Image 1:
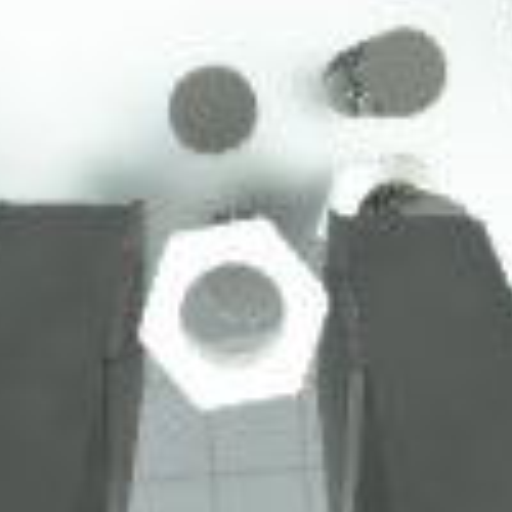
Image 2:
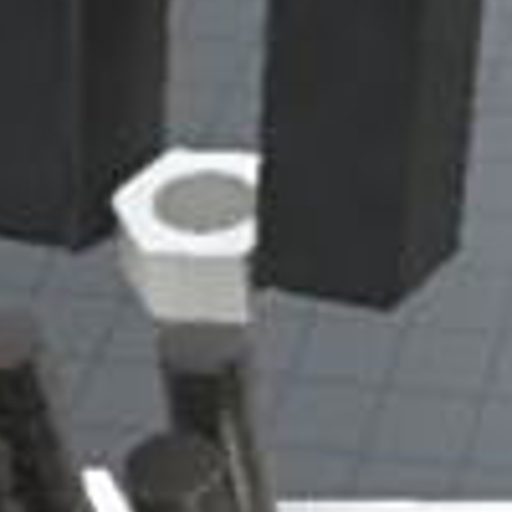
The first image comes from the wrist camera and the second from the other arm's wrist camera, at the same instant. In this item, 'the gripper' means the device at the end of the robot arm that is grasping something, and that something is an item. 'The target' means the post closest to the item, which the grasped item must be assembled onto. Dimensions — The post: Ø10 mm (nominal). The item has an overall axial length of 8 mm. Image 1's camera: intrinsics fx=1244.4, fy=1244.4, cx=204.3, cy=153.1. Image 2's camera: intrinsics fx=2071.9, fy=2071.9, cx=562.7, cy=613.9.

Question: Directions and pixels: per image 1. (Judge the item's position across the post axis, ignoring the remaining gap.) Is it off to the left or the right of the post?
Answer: left
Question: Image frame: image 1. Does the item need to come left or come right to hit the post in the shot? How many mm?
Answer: Right, 2 mm
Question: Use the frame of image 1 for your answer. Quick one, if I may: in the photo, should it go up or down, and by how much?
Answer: Up, 2 mm
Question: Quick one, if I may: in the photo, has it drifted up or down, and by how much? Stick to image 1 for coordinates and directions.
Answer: Down, 2 mm
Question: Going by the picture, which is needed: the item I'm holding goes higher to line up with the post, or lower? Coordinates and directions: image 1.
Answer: higher
